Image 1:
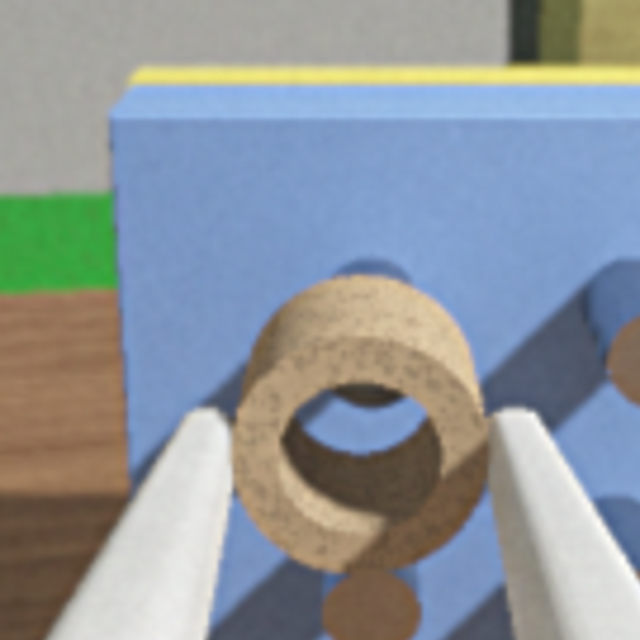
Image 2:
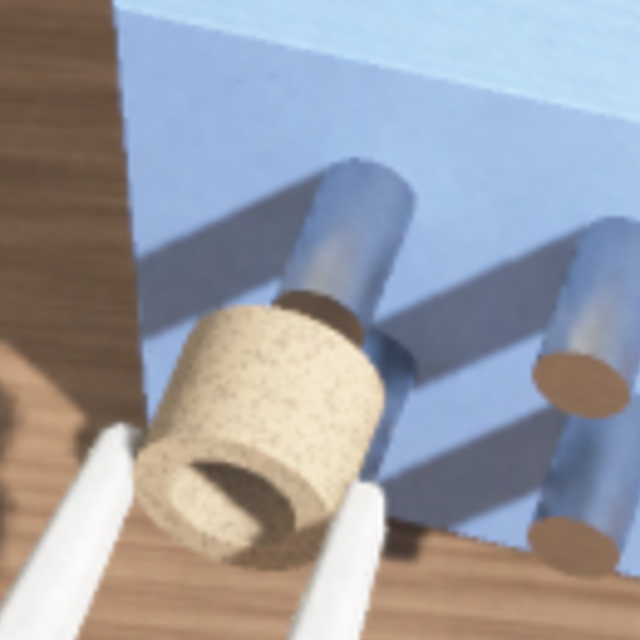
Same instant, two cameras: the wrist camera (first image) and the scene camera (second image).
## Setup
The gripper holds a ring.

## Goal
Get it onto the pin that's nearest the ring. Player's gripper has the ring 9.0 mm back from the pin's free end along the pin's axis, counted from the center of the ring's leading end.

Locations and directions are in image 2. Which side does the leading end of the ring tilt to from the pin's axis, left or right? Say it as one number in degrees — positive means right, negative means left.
0.0
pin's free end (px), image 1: [372, 360]
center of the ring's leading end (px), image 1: [360, 385]
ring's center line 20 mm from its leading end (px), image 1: [360, 453]
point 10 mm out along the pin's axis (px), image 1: [373, 389]
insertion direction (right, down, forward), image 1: [0.00, -0.34, 0.94]
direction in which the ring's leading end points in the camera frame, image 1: [0.00, -0.34, 0.94]
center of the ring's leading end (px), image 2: [284, 373]
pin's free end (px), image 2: [317, 324]
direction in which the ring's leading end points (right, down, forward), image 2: [0.31, -0.76, 0.57]
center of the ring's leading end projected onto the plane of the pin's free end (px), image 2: [306, 320]
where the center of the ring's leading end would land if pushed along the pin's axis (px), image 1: [360, 359]
